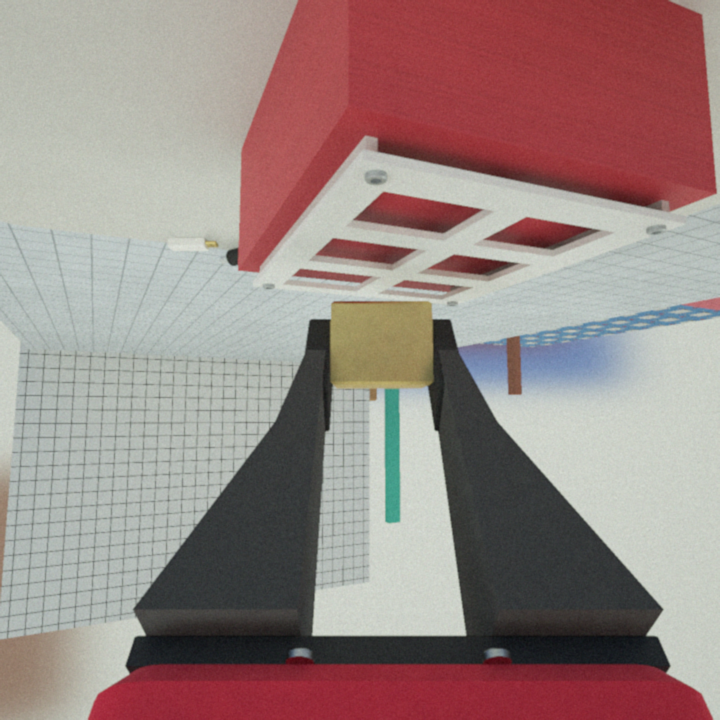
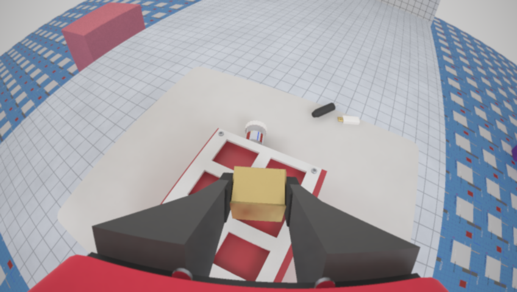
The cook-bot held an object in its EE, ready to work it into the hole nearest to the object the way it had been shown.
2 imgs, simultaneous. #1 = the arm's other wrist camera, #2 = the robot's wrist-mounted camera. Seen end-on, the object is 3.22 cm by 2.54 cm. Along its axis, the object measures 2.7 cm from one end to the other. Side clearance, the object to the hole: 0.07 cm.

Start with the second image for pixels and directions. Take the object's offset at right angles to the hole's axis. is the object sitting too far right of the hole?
no
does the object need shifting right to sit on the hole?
yes
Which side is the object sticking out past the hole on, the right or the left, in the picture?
left
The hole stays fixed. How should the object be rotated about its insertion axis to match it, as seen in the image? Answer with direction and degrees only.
clockwise 22 degrees
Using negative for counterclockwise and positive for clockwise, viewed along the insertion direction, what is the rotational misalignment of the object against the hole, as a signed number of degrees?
-22°
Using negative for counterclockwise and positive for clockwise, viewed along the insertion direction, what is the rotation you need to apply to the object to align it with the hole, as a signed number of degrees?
+22°
